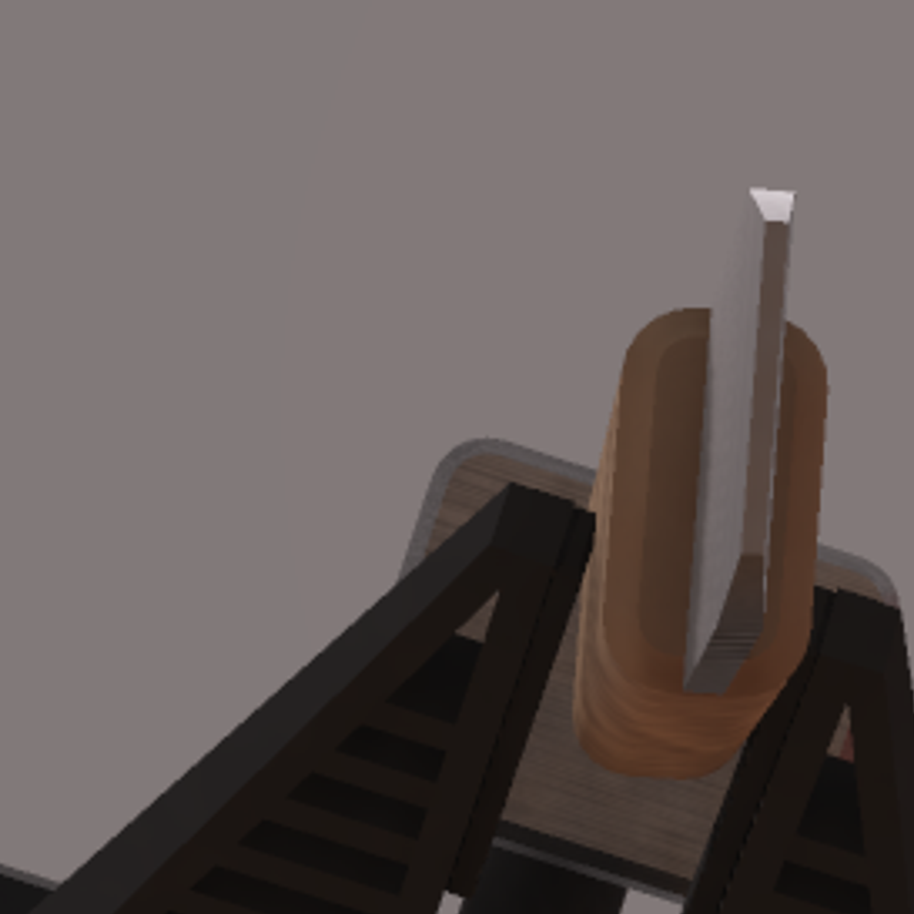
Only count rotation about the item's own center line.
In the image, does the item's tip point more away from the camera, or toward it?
Toward
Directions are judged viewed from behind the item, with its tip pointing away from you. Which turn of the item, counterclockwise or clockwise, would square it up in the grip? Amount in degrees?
Counterclockwise, 13.8 deg
